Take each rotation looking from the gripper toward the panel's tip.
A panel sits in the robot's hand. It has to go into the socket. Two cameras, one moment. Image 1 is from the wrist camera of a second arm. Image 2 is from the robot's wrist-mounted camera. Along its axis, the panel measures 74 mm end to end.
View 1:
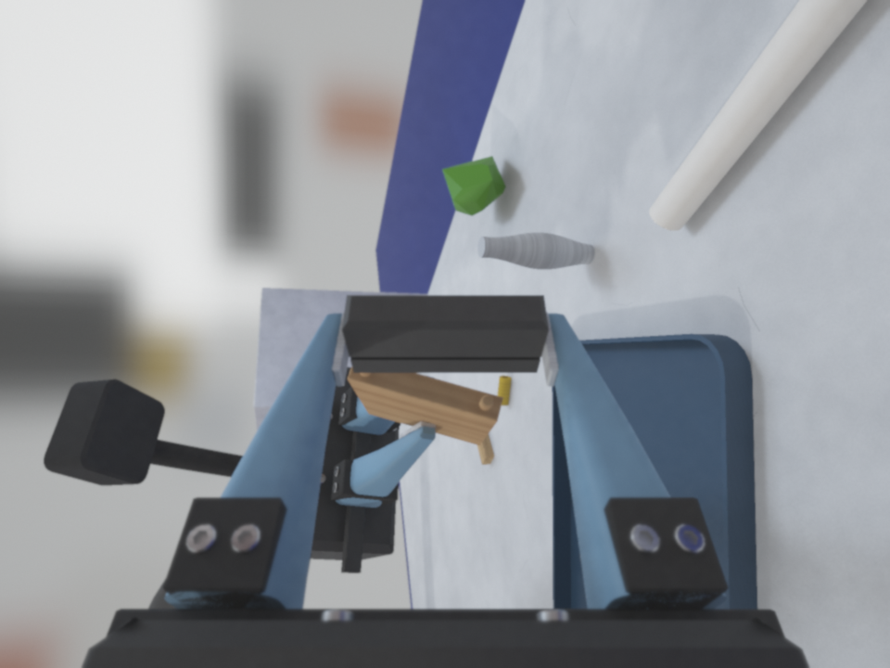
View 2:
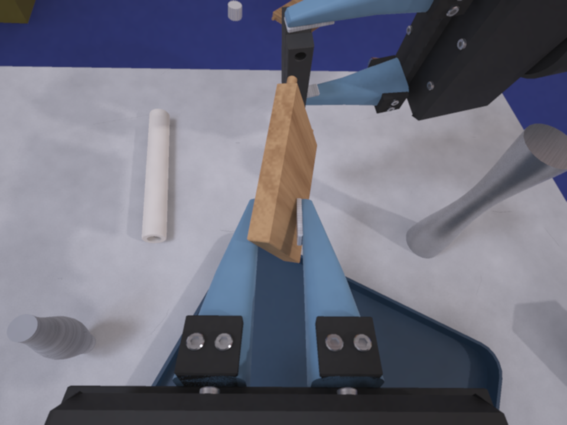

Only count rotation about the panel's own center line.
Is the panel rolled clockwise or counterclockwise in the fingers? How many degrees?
counterclockwise, 15°
